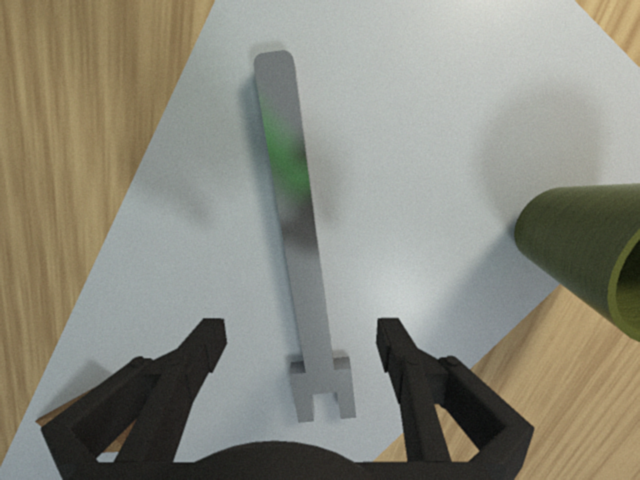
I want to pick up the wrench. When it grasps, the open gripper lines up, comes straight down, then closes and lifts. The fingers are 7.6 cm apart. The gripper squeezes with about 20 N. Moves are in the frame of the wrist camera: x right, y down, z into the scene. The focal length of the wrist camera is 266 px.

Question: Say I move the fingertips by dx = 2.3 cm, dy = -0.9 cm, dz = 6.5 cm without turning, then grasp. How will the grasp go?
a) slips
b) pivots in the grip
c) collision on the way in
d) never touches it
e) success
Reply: e

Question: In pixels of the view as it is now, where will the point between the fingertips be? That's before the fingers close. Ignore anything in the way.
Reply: [338, 288]

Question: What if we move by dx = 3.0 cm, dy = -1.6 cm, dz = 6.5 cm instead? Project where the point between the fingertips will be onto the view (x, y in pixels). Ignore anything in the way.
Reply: [347, 279]

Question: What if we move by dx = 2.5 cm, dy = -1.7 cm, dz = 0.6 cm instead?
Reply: [349, 294]

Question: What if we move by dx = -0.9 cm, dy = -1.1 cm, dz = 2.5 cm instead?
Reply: [289, 297]

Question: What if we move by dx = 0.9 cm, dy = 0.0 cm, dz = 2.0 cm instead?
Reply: [318, 318]

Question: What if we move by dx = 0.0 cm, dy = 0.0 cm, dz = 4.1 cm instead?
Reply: [305, 309]

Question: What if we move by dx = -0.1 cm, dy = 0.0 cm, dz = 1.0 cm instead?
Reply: [299, 324]

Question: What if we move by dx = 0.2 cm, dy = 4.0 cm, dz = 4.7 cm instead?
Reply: [308, 366]

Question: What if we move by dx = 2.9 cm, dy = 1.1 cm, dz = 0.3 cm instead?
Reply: [357, 350]
